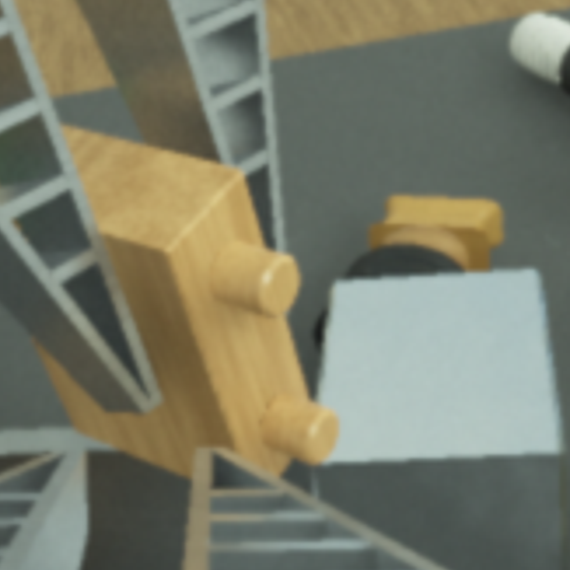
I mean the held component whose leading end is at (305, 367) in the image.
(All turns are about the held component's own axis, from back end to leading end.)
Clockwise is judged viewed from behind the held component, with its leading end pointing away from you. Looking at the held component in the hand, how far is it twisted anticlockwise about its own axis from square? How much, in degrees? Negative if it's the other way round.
-12

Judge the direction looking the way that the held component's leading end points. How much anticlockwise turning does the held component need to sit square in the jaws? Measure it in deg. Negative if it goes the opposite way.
12

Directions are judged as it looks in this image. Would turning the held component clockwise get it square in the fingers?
yes

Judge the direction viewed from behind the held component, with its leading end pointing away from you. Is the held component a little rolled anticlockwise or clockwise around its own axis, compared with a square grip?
clockwise
